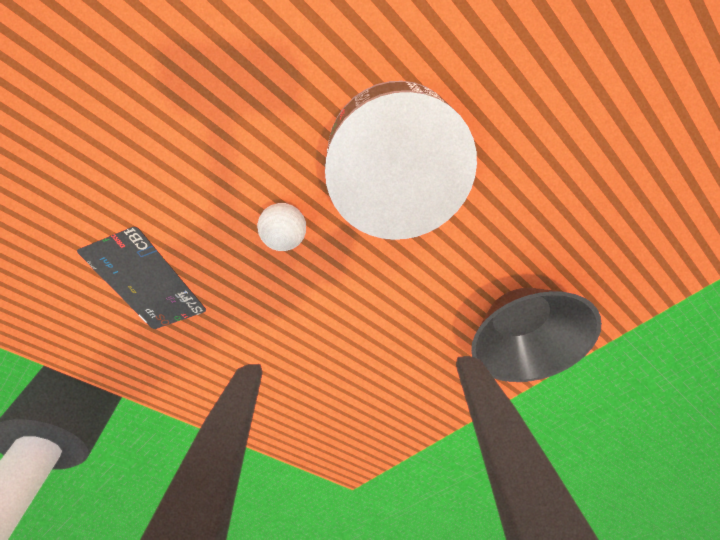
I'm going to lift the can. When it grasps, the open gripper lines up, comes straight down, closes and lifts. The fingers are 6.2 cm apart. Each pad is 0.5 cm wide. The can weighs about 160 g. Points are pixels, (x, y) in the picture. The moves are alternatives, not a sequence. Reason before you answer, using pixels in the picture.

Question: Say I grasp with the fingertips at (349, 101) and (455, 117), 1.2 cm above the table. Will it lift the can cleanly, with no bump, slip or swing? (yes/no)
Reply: Way in: a finger hits the can at (464, 131).
Answer: no

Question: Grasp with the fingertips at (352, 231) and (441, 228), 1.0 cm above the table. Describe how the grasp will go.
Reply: Way in: clear.
Between the pads: nothing. They close 0.5 cm to the side of it.
Answer: The fingers miss it, and close on air.
